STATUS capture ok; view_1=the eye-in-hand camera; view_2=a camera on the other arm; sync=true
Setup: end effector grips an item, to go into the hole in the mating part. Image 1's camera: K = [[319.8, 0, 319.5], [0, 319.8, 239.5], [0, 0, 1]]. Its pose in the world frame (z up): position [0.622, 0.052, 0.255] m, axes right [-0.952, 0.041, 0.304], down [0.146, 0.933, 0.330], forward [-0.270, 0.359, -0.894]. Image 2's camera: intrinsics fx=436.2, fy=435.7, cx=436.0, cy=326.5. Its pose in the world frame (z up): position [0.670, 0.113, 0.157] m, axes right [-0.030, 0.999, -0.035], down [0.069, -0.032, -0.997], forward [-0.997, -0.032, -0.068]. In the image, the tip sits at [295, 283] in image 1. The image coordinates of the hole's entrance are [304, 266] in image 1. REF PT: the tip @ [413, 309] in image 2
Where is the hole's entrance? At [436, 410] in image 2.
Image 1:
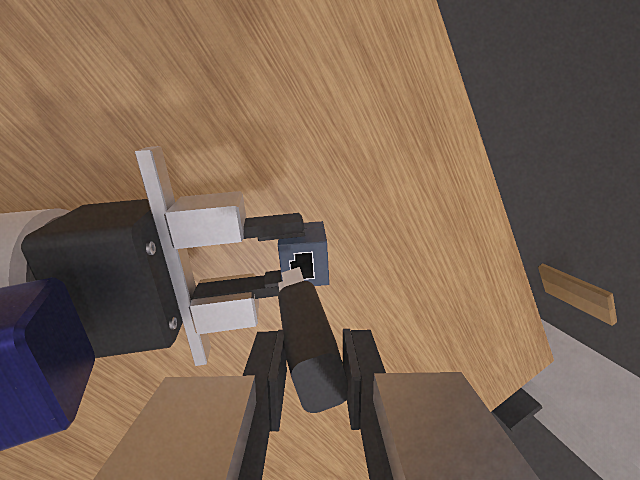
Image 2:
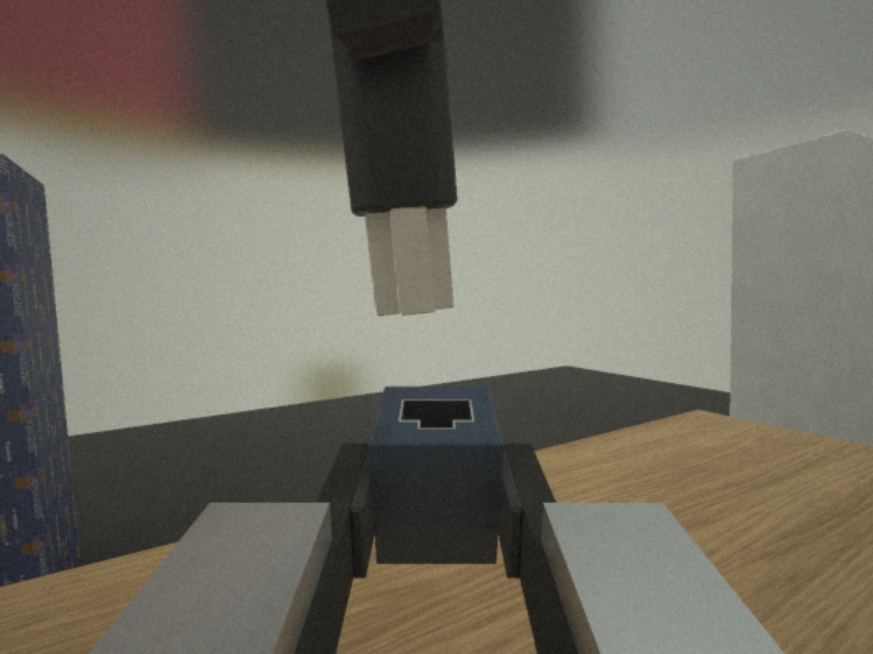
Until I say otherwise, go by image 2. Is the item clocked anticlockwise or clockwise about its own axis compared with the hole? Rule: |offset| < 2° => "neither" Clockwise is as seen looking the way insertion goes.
anticlockwise

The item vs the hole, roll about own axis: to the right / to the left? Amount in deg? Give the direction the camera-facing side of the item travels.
right, 11°

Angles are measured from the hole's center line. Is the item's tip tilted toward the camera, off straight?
Yes.

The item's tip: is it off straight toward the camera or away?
Toward, by 8°.

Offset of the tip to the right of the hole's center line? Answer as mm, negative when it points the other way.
-3.7

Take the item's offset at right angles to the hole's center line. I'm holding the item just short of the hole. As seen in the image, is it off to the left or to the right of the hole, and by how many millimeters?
To the left, 3.7 mm

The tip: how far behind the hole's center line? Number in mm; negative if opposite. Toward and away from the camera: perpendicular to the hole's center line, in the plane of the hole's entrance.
-3.3

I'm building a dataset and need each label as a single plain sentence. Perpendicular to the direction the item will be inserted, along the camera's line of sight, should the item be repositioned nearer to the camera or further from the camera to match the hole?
It should be repositioned further from the camera.

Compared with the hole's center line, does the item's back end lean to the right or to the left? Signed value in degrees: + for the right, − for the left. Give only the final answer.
-5
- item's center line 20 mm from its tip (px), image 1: [302, 312]
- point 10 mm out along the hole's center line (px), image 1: [304, 278]
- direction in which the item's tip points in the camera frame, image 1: [-0.19, -0.30, 0.94]
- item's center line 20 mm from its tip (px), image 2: [400, 176]
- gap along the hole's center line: 19.6 mm
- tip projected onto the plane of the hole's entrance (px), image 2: [415, 420]
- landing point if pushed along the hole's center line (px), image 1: [295, 259]

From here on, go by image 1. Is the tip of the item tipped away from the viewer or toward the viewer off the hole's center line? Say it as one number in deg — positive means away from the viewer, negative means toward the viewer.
6

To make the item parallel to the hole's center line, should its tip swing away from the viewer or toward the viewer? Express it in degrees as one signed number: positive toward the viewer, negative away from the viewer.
6

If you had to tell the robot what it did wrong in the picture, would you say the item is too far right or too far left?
I'd say it's too far left.

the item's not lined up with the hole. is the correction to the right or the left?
to the right
